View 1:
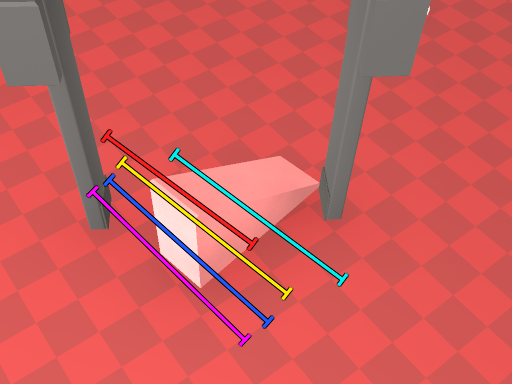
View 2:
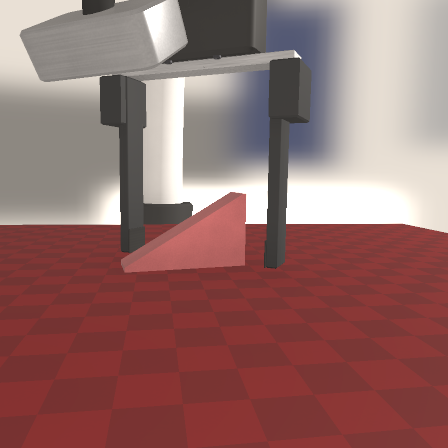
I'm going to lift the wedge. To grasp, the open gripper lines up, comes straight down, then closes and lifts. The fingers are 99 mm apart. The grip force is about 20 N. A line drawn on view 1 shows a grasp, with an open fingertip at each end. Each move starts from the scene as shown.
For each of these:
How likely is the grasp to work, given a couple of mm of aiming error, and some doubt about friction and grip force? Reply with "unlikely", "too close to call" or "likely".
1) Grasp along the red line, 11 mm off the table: likely
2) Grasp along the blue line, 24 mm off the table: likely
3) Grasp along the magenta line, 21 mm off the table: unlikely
